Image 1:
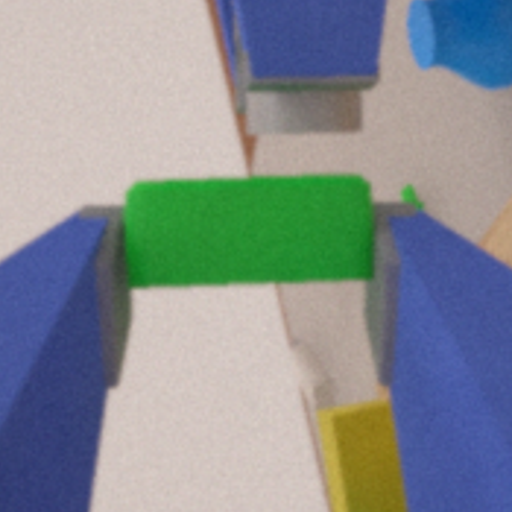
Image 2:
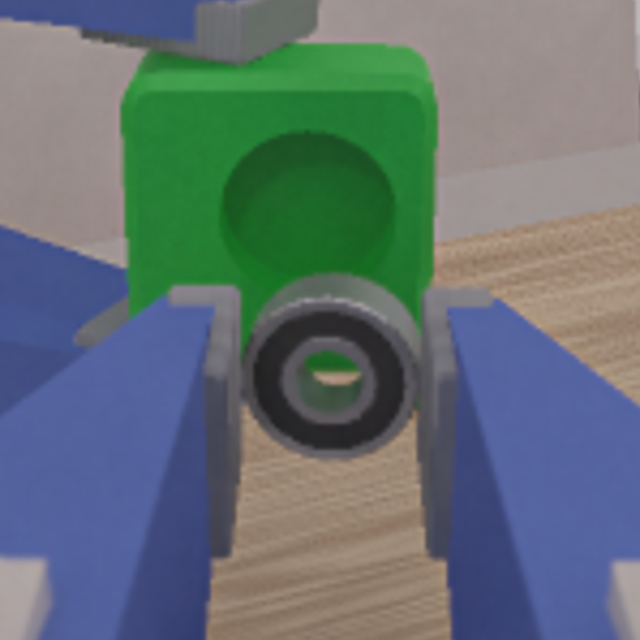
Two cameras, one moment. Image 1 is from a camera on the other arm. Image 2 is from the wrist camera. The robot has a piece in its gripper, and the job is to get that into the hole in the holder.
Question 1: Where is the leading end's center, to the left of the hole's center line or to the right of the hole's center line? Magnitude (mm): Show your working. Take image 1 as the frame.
Leading end at [305, 133], hole at [229, 185]
Gap along the axis ≈ 8.7 mm
Pushed straight in, it lands at [307, 184]
Its miss has a component of 77.7 px to the right
Scale that way ≈ 5.94 px/mm
Offset = 77.7 / 5.94 = 13.1 mm
So: Right, 13.1 mm
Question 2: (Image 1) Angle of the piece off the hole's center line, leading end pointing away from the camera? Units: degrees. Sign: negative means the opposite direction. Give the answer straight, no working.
7
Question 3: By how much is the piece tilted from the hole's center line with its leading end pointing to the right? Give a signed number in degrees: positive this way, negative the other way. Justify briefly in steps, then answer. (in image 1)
Leading end at [305, 133]
10 mm back along its center line: [303, 75]
If it were straight, that would be at [302, 75]
The difference has a component of 0.5 px to the right
At about 5.83 px/mm, that's 0.5 / 5.83 = 0.1 mm
Its tail end leans asin(0.1 / 10) = 1° that way, so its leading end points to the left
So: -1
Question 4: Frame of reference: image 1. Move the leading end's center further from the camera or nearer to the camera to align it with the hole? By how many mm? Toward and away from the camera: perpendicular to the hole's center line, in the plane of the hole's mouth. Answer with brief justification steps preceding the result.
Image 1: leading end at [305, 133], hole at [229, 185]
Image 2: leading end at [336, 354], hole at [307, 216]
Let g be the gap along the axis, d the offset away from image 1's camera, and s the offset to the right in image 1
s ≈ 13.1 mm
In image 1 it looks 8.5 mm out along the axis: 1.0 g - 0.06 d = 8.5
In image 2 it looks 4.0 mm across the axis (right is positive): 1.0 d - 0.04 s = 4.0
Solving: g = 8.8 mm, d = 4.5 mm
So: Nearer, 4.5 mm
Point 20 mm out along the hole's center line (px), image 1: [225, 66]
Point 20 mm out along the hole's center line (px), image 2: [304, 281]
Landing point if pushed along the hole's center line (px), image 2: [336, 324]
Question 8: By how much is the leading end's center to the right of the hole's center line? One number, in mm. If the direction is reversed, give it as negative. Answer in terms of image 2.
3.6
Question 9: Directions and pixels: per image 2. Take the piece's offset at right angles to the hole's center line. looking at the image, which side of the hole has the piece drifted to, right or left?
right
